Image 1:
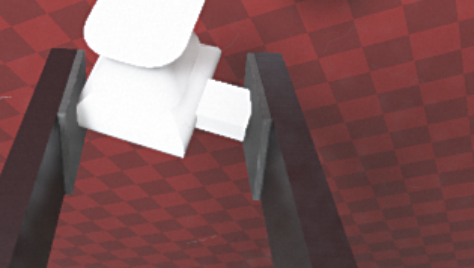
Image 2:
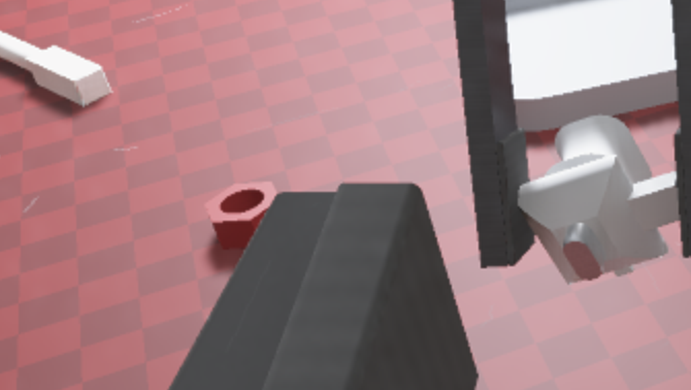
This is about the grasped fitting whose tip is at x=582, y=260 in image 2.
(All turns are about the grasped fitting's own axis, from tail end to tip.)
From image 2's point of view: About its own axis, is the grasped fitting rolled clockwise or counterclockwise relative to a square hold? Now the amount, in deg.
17.5° counterclockwise

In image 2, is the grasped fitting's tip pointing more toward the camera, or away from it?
Toward

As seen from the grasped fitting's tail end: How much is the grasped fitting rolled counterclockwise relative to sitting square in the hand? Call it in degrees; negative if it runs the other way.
-17.5

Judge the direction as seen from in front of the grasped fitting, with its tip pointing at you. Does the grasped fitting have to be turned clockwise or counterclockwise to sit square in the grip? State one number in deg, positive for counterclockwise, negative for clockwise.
-17.5

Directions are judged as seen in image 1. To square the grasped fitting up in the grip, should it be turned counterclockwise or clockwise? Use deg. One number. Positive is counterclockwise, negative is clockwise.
17.5
